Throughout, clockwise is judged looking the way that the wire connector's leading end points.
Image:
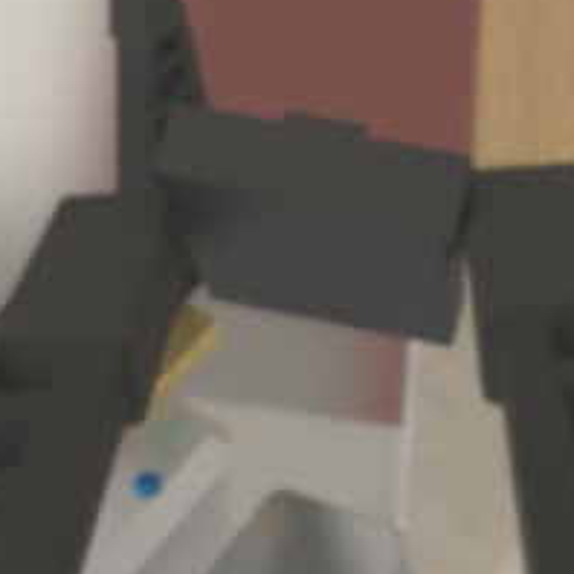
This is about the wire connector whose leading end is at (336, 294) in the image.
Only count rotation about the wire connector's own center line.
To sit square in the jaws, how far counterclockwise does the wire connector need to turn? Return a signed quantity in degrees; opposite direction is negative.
16

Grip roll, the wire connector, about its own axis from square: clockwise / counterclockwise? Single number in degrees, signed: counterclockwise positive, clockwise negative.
-16
